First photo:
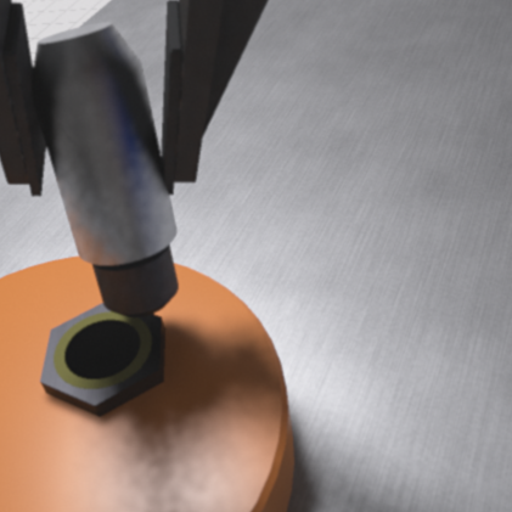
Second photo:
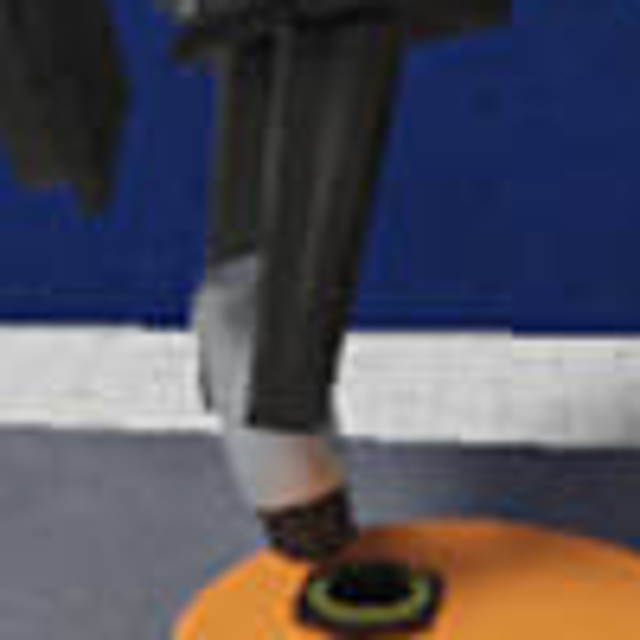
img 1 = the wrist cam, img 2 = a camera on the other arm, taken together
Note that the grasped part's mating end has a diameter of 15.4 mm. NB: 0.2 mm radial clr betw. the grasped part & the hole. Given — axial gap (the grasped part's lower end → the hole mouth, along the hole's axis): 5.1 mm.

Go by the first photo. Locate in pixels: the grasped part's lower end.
[143, 302]
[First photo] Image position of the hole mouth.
[102, 348]
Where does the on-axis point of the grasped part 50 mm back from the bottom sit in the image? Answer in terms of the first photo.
[77, 44]
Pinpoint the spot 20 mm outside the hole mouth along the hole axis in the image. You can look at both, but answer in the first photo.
[73, 275]
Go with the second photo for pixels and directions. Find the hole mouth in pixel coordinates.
[368, 591]
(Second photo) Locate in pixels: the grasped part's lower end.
[316, 547]
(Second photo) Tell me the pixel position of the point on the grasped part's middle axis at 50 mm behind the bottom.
[240, 282]
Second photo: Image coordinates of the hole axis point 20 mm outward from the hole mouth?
[366, 482]
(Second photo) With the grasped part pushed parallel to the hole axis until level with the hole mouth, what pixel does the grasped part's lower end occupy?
[317, 574]
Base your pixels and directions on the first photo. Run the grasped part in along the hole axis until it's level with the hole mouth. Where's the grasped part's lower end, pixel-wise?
[148, 320]
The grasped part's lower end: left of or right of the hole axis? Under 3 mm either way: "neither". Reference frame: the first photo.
Right
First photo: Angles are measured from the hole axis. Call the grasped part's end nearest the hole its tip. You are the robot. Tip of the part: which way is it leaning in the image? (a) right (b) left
b
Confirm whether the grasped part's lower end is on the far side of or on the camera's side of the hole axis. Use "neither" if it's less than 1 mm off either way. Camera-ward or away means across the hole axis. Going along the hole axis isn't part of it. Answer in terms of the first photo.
Far side
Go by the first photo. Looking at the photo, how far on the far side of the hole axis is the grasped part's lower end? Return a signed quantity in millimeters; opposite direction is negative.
3
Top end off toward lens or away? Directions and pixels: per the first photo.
away
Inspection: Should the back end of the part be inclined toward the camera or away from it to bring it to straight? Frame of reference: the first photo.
The back end should be inclined 13° toward the camera.
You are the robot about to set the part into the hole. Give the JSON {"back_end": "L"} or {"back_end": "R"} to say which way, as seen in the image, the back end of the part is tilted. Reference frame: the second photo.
{"back_end": "L"}
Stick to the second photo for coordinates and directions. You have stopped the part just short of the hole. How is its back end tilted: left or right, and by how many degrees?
Left, 13°
